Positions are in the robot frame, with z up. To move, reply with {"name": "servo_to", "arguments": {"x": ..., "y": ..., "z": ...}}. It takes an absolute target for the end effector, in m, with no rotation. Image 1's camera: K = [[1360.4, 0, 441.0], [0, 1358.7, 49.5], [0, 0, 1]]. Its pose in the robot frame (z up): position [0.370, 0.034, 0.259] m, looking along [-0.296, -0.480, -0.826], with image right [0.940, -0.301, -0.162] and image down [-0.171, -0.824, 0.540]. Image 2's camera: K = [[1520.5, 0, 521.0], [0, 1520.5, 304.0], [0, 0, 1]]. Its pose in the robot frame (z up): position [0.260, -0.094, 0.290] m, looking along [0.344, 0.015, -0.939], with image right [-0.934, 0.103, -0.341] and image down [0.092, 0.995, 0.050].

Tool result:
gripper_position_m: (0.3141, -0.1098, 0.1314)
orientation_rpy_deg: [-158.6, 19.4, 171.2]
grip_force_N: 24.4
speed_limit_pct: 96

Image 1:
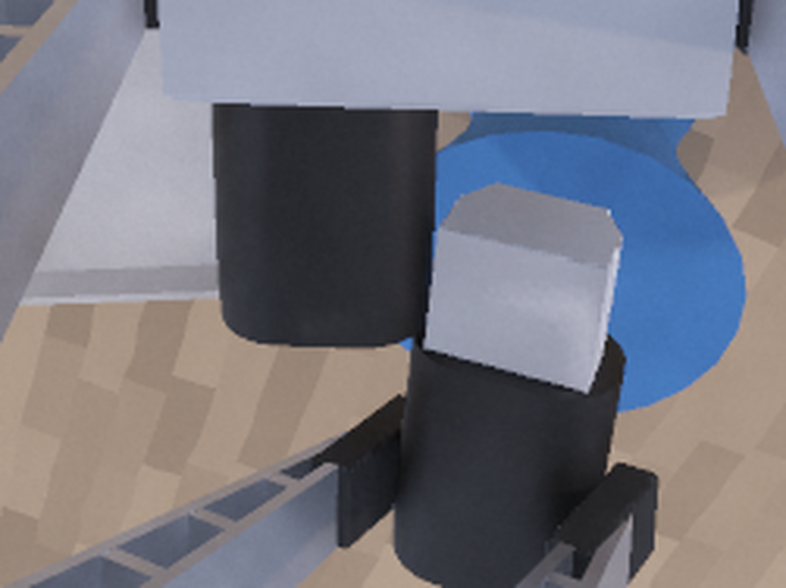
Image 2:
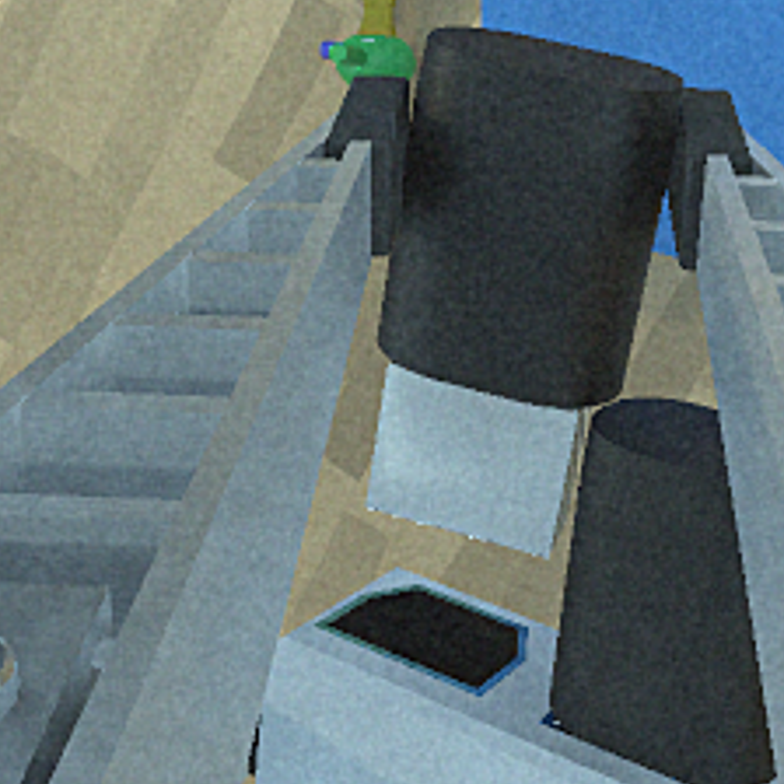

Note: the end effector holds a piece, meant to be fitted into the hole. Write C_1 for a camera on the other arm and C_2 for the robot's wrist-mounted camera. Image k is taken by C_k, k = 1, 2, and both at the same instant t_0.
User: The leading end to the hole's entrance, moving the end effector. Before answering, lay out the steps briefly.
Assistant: Now at (0.3141, -0.1098, 0.1314)
Move by (0.0098, 0.0163, -0.0069)
x: 0.3141 + 0.0098 = 0.3239
y: -0.1098 + 0.0163 = -0.0935
z: 0.1314 - 0.0069 = 0.1245
Answer: {"name": "servo_to", "arguments": {"x": 0.3239, "y": -0.0935, "z": 0.1245}}
